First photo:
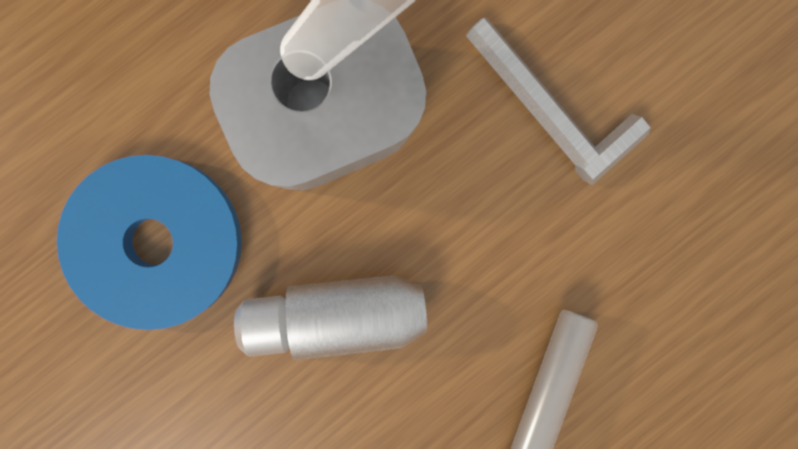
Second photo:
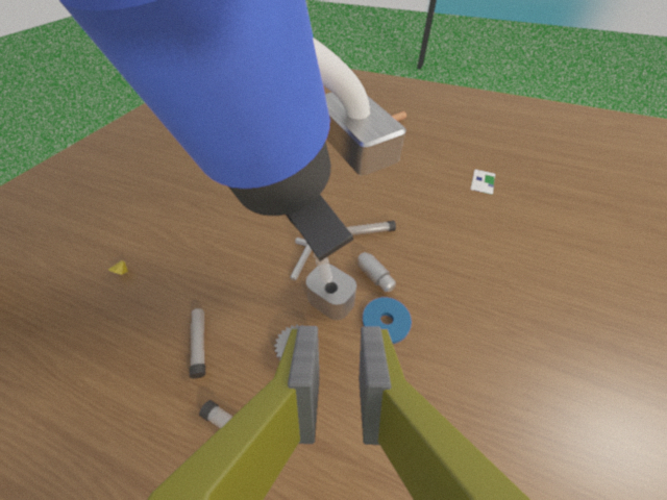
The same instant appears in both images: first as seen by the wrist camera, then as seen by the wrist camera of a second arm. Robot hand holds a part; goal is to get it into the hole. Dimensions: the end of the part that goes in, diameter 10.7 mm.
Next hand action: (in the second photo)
Tilt the part's rear end 10.5 deg right and 17.6 deg to the near side, pivoting on its tip. Shift the part 3.6 mm right. Then push it straight in.
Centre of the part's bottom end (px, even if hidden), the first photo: (305, 54)
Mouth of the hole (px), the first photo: (300, 81)
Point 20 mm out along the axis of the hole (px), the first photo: (289, 58)
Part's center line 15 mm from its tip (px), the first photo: (327, 32)
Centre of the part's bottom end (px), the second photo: (327, 279)
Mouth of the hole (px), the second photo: (331, 287)
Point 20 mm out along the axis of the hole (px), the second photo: (330, 275)
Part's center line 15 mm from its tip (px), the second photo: (323, 266)
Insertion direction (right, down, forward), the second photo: [0.00, 0.63, 0.78]
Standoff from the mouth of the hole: 12.4 mm
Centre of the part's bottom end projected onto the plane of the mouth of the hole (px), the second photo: (327, 286)
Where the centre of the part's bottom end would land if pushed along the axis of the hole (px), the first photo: (310, 69)
